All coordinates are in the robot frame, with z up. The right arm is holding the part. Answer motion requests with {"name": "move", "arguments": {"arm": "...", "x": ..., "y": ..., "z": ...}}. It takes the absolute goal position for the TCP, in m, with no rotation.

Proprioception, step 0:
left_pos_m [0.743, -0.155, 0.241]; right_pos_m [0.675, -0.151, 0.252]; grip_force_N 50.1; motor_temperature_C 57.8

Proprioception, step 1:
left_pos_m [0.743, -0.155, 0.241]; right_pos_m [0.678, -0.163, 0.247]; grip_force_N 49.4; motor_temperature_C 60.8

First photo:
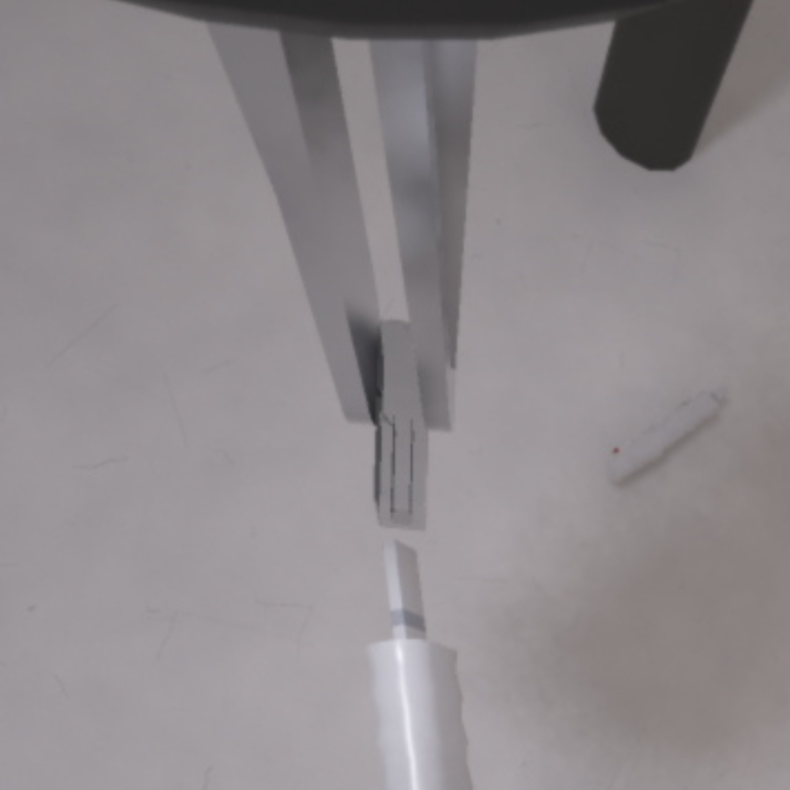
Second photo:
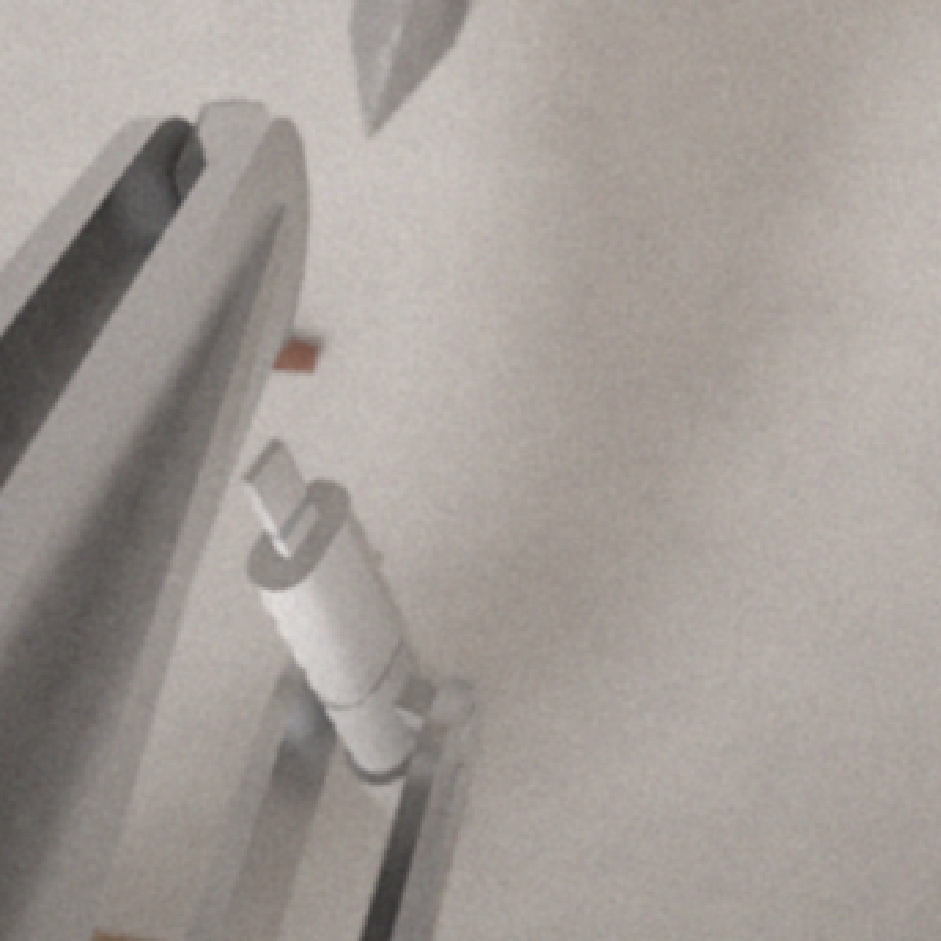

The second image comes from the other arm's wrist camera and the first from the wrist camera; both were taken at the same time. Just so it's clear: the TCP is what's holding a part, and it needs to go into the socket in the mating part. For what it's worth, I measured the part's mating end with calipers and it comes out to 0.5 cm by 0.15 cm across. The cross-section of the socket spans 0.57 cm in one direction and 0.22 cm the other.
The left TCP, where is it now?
[0.743, -0.155, 0.241]
